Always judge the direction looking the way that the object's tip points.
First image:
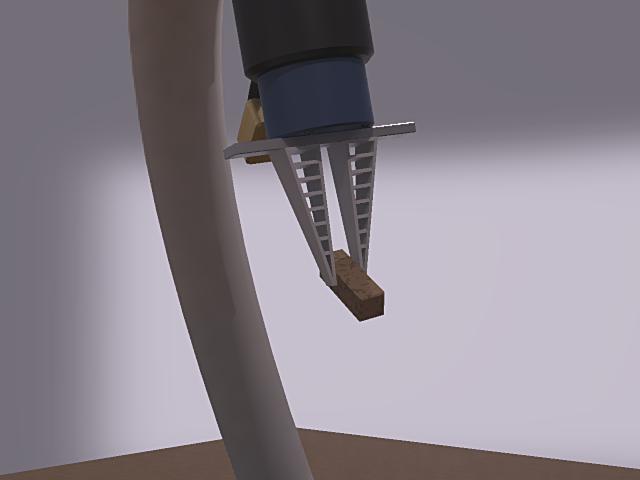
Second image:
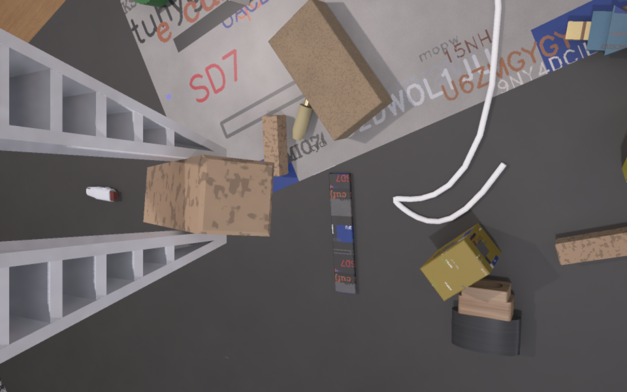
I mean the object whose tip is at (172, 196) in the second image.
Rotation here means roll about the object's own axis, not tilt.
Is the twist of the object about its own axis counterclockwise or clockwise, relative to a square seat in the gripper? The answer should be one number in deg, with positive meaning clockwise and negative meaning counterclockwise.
4

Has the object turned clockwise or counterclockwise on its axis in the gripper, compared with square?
Clockwise
